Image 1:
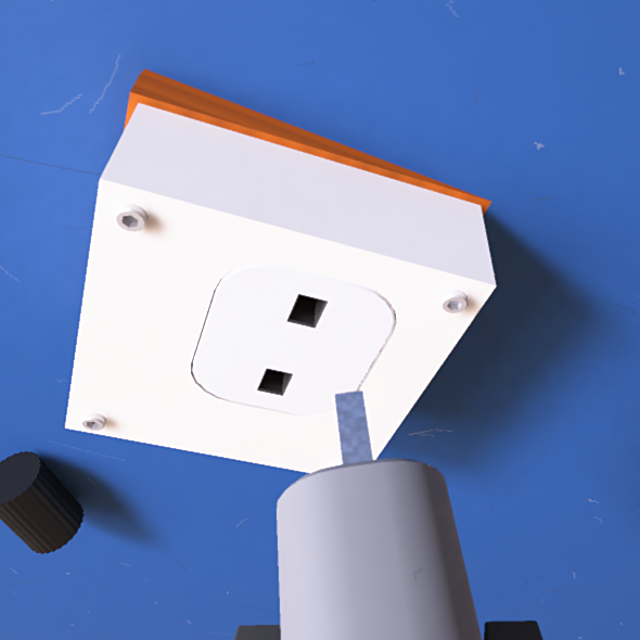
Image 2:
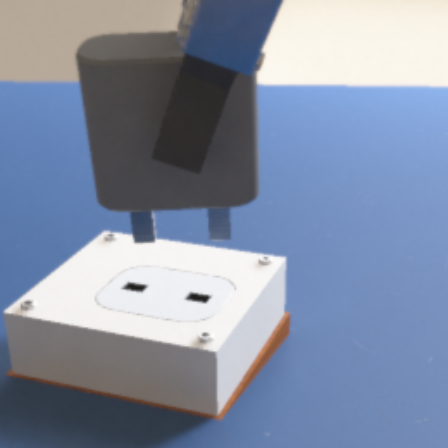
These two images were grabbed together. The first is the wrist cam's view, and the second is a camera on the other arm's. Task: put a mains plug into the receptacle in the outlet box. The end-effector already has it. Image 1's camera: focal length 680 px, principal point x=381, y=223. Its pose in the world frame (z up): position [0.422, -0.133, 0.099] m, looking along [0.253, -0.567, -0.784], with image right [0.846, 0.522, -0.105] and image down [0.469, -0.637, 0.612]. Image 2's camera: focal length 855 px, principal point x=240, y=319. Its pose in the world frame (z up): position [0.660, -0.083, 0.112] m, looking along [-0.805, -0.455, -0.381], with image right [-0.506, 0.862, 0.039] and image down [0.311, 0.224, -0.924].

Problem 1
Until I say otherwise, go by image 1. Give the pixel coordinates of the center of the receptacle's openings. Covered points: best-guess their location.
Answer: x=290, y=348
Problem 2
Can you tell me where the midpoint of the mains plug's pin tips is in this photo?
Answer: x=352, y=442
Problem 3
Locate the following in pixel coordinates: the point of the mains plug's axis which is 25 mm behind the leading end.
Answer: x=374, y=618
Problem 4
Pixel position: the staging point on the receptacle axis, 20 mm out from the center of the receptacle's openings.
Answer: x=279, y=444
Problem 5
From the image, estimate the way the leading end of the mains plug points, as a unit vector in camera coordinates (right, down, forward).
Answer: [-0.15, -0.67, 0.73]
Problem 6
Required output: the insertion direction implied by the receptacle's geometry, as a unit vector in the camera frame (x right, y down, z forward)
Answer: [-0.01, -0.65, 0.76]
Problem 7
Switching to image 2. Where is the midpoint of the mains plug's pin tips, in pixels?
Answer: x=182, y=239
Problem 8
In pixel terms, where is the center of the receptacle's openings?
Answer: x=165, y=292
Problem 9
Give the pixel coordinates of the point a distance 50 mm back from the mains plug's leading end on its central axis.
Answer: x=168, y=72
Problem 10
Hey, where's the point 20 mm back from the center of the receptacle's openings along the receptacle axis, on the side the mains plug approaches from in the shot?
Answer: x=162, y=234
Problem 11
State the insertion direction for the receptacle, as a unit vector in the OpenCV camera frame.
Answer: [0.00, 0.87, 0.49]
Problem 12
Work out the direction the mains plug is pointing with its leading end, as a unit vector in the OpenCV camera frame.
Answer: [0.03, 0.80, 0.60]
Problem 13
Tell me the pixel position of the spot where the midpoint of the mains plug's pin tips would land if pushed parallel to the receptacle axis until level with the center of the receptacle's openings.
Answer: x=185, y=310
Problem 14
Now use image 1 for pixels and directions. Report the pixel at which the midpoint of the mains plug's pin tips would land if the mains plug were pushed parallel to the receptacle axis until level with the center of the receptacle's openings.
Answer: x=355, y=324
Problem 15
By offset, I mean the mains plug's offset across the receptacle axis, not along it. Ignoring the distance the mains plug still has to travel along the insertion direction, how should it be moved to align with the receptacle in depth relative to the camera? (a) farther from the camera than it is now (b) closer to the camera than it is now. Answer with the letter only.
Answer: a
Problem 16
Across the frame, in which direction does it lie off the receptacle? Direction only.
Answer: right
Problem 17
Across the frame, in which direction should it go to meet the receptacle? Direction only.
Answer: left
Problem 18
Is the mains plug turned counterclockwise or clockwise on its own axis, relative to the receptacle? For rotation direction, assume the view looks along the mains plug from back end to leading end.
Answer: counterclockwise
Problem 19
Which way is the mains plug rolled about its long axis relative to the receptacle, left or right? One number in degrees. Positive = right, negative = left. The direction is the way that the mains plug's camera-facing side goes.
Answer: -21
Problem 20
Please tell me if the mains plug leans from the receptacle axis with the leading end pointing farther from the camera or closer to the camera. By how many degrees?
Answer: closer, 1 degree
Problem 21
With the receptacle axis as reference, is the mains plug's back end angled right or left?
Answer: right
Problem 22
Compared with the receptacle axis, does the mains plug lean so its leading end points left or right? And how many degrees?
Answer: left, 8 degrees
